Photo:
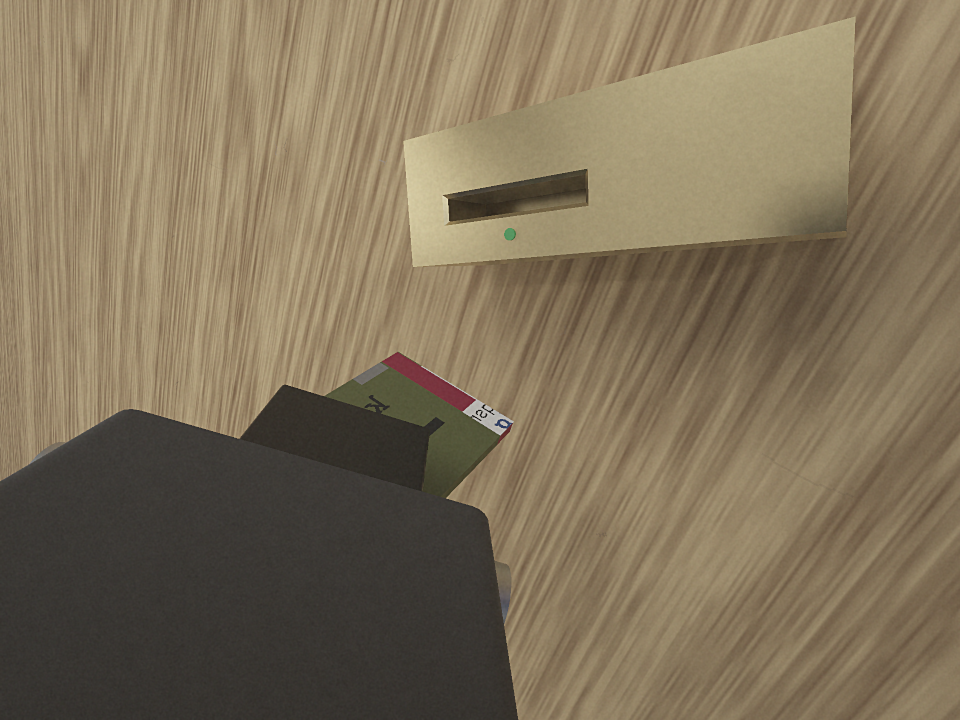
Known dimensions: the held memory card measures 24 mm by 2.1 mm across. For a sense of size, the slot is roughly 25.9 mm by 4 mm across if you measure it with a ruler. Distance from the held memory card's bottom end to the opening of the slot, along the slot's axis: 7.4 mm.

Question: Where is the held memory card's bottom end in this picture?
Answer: (452, 389)

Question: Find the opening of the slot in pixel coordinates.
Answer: (508, 200)

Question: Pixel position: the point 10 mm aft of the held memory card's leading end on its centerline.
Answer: (416, 417)

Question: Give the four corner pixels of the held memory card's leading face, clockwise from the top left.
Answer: (398, 351), (514, 421), (511, 430), (397, 360)

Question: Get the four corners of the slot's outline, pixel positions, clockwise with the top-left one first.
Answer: (445, 198), (583, 174), (584, 201), (446, 221)

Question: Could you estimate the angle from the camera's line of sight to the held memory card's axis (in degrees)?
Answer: 46°

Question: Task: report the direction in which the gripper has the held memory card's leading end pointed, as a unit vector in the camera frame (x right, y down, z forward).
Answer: [0.54, -0.39, 0.75]

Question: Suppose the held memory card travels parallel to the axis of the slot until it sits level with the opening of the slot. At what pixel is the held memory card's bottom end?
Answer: (477, 380)

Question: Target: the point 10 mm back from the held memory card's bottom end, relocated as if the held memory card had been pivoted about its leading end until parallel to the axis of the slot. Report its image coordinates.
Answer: (412, 402)

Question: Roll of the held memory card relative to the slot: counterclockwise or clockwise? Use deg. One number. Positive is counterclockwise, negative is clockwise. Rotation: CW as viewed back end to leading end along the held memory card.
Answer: -28

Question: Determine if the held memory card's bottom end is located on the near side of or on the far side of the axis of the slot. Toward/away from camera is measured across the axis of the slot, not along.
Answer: far side

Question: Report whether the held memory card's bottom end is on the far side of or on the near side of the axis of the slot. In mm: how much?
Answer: far side, 10.1 mm

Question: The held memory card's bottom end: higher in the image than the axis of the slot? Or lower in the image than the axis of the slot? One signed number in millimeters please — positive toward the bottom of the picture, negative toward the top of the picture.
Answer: +29.8

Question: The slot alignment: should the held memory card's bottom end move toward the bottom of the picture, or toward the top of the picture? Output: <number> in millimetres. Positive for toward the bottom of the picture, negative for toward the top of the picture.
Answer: -29.8

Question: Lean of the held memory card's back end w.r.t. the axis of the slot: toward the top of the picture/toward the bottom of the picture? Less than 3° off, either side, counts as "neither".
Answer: down

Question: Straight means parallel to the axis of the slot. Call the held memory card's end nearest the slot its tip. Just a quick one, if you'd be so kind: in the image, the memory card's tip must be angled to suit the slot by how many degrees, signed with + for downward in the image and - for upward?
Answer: +14°
